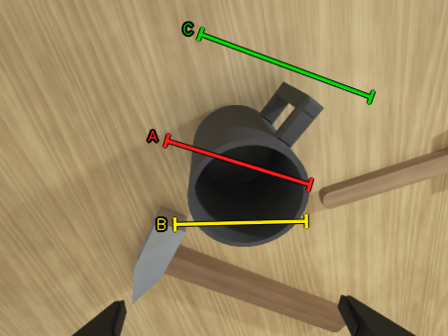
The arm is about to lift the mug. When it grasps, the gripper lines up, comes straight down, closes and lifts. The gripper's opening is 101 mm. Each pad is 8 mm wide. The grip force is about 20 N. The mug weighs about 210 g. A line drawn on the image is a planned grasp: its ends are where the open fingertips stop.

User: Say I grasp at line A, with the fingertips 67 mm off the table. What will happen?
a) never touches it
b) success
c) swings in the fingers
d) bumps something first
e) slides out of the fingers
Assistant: b
